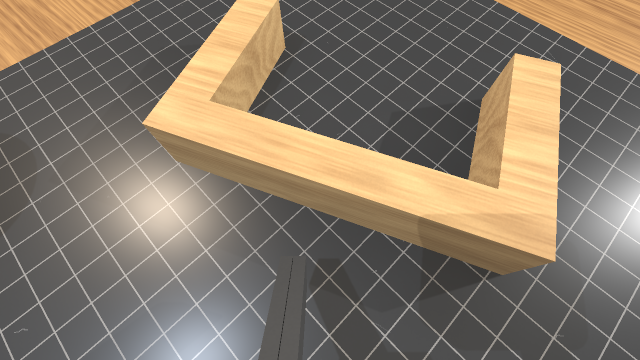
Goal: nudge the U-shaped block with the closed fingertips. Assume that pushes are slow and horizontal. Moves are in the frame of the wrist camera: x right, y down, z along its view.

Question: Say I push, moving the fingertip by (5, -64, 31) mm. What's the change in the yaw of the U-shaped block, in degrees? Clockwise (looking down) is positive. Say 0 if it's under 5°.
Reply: 19

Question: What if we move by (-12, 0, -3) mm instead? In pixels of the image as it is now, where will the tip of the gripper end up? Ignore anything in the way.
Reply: (258, 274)

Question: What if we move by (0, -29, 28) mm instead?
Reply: (299, 186)

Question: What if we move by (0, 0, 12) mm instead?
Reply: (296, 261)

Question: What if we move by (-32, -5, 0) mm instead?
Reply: (203, 257)

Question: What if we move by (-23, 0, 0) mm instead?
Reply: (228, 271)

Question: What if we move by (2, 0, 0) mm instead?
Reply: (299, 271)

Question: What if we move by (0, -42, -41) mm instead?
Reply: (278, 134)
